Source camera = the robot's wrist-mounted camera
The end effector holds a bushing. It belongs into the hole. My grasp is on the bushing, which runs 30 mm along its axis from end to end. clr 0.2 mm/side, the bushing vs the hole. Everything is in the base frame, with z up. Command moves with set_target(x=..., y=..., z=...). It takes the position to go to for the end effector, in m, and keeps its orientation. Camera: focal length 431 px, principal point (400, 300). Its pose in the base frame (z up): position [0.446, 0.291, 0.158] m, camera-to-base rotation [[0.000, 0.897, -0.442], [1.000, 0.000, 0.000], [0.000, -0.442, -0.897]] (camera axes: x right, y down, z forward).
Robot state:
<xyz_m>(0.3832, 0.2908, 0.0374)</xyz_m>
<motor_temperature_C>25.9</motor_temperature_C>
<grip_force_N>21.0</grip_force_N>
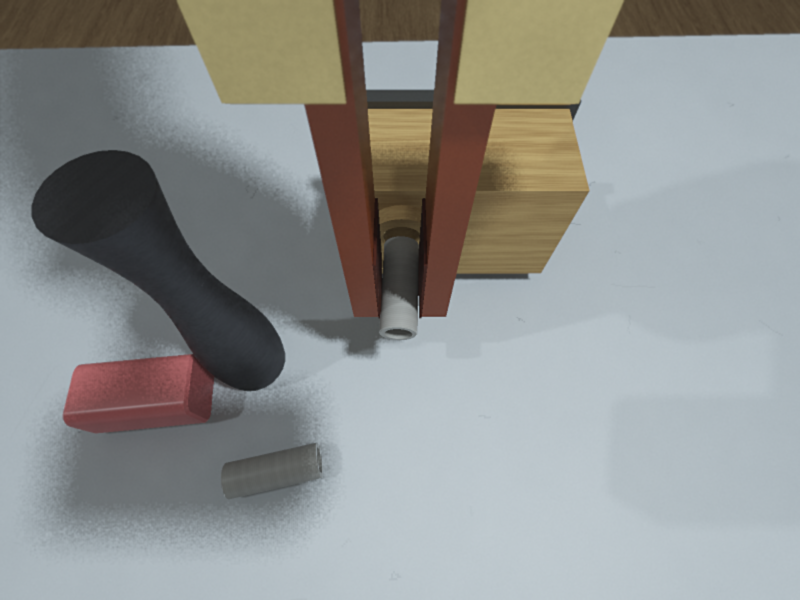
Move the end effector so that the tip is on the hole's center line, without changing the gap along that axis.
set_target(x=0.3832, y=0.2908, z=0.0373)
